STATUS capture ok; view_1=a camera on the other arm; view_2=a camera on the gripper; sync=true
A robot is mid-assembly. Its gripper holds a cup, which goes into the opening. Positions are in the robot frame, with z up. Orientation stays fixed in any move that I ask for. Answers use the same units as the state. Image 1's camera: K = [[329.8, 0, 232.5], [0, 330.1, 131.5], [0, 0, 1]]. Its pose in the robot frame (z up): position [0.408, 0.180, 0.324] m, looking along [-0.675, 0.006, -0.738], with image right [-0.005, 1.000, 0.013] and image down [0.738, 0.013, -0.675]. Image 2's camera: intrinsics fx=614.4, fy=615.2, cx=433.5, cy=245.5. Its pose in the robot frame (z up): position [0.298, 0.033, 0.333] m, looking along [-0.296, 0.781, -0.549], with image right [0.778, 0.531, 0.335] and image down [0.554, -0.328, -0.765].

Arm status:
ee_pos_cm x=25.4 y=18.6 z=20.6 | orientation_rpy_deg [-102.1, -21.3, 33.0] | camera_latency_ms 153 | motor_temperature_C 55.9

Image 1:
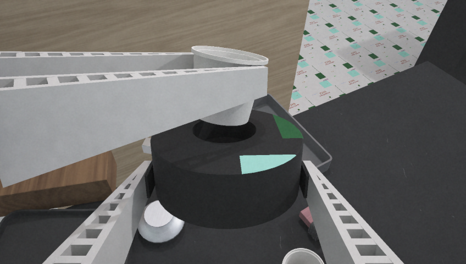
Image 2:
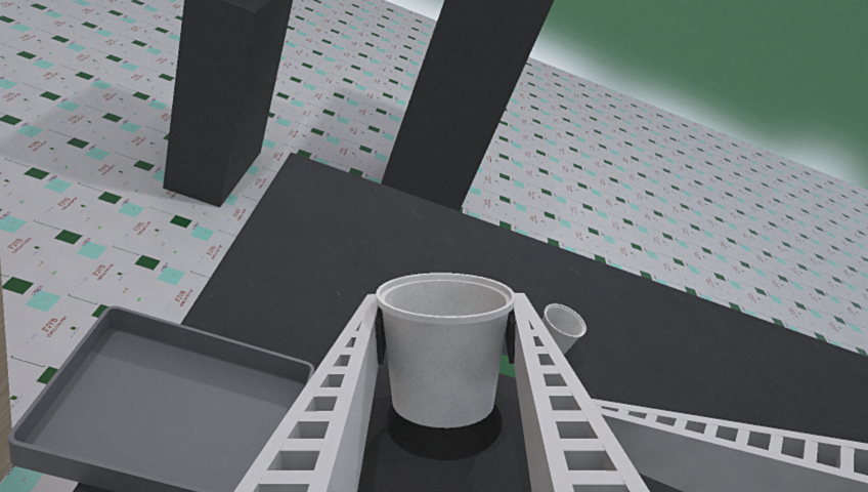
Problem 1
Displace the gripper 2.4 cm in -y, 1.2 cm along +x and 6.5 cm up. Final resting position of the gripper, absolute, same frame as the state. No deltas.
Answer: x=26.6 y=16.2 z=27.1
